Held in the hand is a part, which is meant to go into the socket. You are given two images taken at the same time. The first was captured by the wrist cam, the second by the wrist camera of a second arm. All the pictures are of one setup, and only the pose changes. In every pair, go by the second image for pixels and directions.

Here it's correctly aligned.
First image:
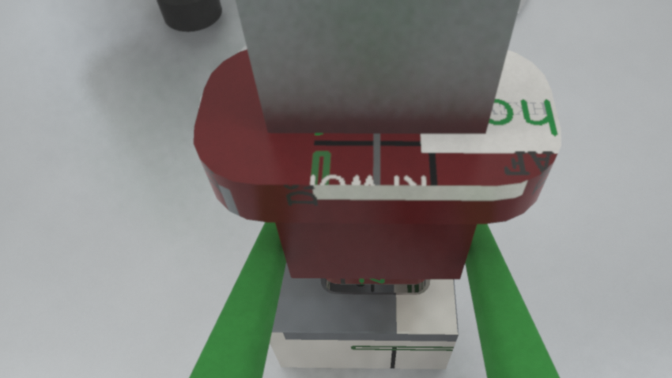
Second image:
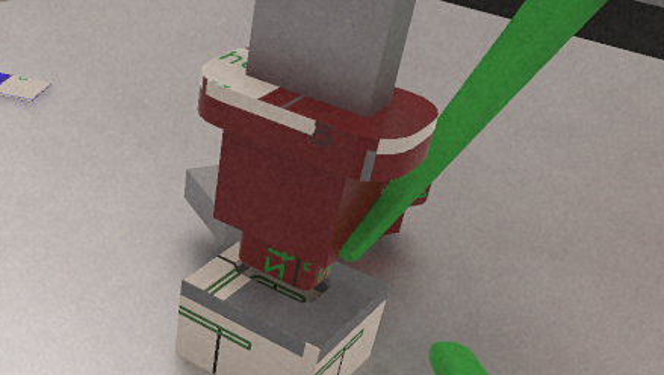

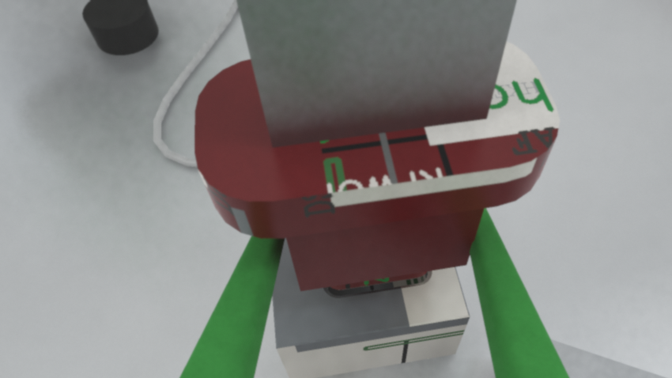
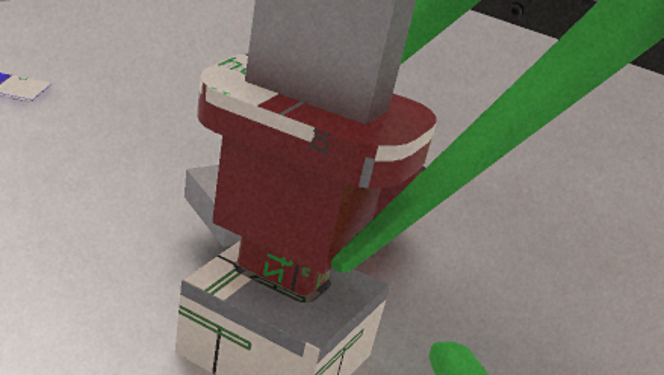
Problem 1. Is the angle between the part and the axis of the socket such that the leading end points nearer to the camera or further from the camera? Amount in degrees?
0°
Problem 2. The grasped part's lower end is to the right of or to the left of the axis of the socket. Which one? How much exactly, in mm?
Left, 0.1 mm
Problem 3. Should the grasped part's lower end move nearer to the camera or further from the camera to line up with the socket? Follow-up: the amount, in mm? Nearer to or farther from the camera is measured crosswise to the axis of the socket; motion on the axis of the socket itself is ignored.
Further, 0.1 mm
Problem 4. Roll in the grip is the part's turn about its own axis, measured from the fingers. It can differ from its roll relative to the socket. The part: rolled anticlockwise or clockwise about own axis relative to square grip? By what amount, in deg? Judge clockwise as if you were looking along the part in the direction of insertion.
Anticlockwise, 10°
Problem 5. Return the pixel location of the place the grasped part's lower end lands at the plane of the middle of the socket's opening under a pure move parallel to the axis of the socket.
(281, 274)
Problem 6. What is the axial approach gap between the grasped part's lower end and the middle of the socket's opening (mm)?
0.9 mm

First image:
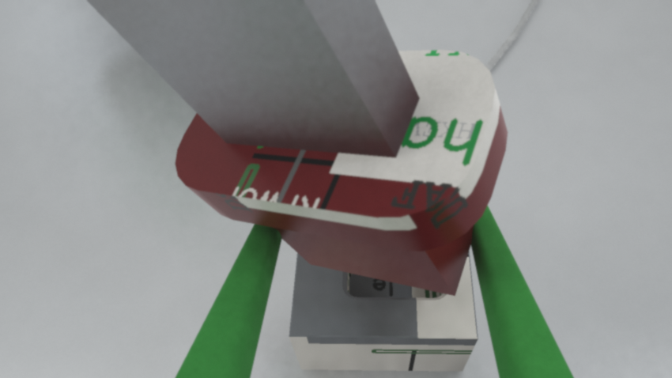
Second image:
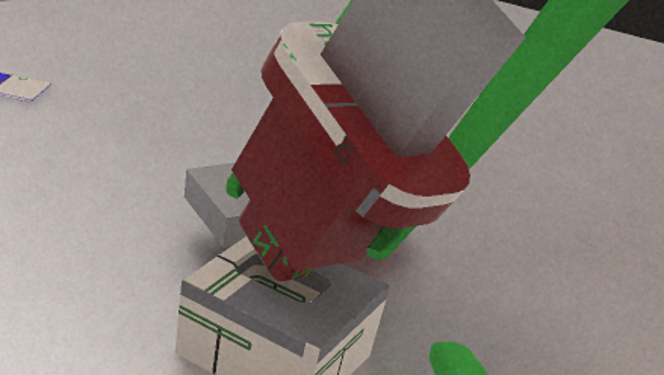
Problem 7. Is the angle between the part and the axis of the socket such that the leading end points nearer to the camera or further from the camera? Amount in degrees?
Further, 10°
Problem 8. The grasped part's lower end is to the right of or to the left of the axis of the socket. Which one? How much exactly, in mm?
Left, 3.8 mm
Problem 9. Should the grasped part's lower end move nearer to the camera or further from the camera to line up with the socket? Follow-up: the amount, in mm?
Nearer, 1.9 mm
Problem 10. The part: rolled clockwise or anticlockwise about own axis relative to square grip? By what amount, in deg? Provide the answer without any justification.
Clockwise, 21°
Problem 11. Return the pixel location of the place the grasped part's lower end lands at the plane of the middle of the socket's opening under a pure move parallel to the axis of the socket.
(269, 268)
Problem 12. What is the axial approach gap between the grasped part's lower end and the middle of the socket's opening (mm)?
7.2 mm

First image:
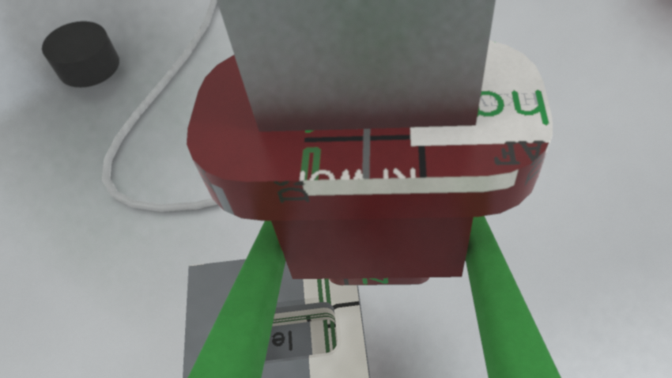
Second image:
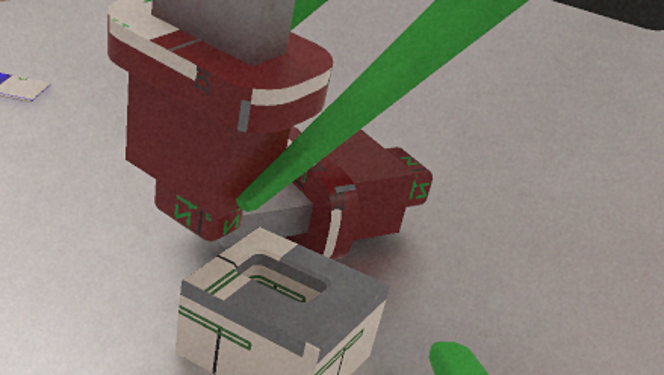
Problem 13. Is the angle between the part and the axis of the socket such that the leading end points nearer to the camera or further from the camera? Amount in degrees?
Further, 4°
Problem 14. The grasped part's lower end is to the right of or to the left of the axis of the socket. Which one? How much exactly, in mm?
Left, 26.0 mm
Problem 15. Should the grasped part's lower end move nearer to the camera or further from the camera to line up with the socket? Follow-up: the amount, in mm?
Nearer, 4.3 mm
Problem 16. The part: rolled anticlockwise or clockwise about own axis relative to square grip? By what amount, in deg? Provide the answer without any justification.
0°
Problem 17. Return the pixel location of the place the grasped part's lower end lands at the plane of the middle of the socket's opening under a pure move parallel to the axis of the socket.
(192, 254)
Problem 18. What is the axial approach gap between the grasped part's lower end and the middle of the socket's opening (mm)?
13.0 mm

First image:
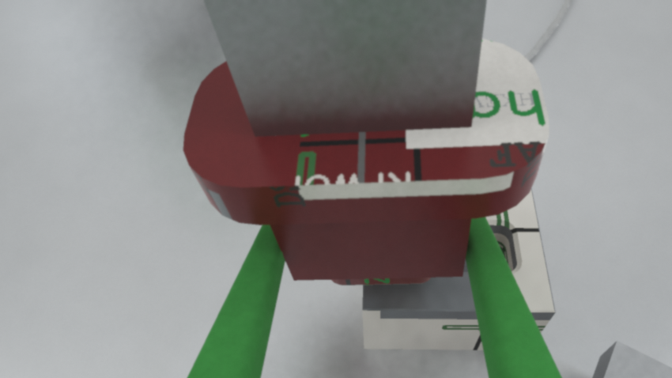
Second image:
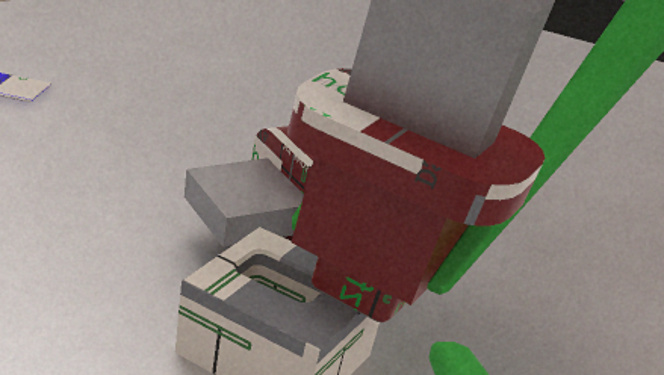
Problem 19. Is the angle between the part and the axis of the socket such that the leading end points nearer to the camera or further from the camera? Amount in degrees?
Further, 2°
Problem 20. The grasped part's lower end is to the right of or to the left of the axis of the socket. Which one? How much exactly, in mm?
Right, 21.3 mm
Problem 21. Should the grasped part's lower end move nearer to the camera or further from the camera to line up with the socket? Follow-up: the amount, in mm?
Further, 3.8 mm
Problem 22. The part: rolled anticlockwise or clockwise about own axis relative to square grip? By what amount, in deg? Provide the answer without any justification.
0°
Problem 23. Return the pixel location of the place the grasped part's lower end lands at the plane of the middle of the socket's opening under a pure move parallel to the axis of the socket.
(355, 297)
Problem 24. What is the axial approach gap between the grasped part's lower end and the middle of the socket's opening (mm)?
1.0 mm
